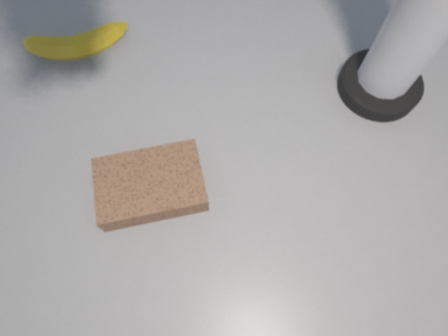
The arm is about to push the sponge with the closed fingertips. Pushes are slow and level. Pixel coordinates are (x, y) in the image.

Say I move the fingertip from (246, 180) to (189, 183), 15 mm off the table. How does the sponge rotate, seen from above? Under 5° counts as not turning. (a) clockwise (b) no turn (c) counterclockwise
b

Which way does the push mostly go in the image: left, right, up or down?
left
